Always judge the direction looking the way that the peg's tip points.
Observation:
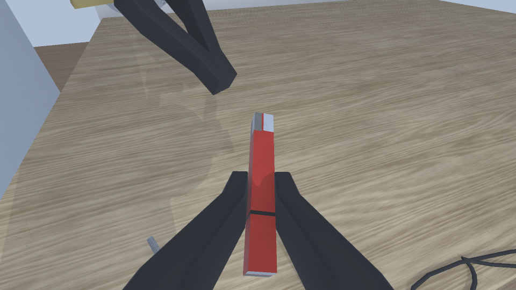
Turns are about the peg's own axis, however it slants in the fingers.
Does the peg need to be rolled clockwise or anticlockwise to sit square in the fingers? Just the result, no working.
anticlockwise
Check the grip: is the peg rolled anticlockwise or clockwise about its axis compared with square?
clockwise
